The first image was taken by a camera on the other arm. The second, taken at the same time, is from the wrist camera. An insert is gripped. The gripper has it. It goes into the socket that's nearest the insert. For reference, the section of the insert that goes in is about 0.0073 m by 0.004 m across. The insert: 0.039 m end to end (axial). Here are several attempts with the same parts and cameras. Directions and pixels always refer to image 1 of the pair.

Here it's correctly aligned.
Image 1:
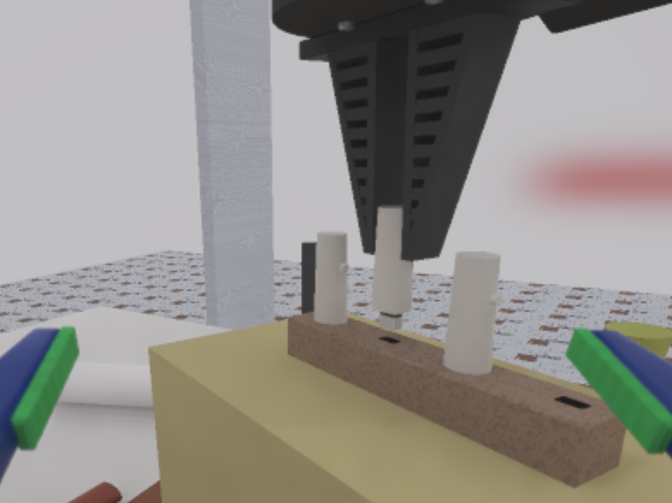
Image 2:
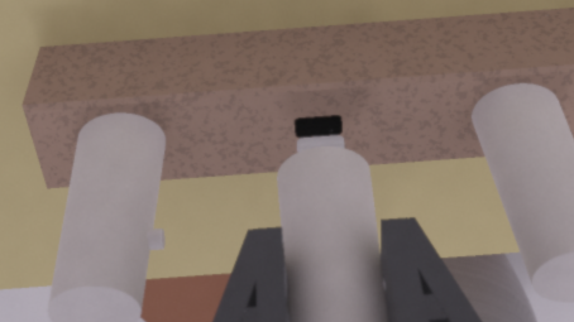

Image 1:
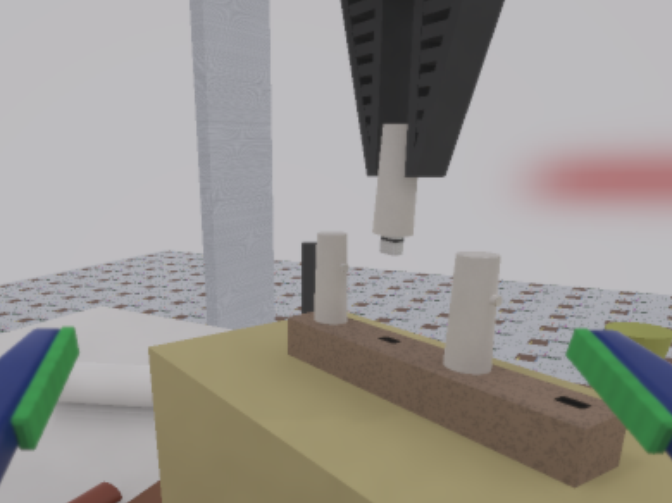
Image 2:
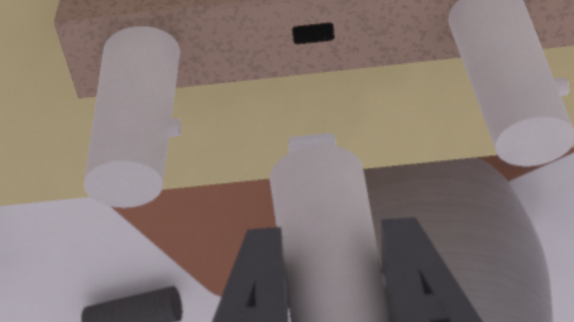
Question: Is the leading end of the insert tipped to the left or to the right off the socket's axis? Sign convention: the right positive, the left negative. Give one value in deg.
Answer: -2
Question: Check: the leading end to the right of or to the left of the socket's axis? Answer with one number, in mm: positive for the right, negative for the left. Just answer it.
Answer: -1.0
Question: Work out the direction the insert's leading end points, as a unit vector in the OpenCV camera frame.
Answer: [0.01, 0.93, 0.36]
